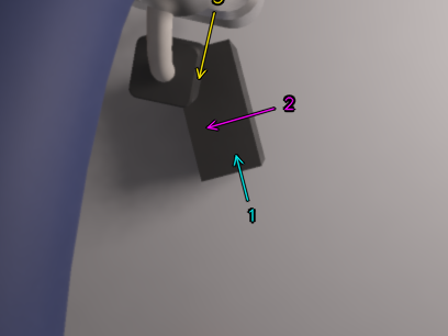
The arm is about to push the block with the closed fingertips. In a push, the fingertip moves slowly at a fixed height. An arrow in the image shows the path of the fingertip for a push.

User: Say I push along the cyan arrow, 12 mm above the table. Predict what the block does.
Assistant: It slides along with almost no turn.

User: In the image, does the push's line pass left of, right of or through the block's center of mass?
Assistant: Through it

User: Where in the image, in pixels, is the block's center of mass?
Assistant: (220, 110)

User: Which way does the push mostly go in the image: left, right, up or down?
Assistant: up

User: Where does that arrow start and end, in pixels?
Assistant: From (247, 200) to (236, 155)
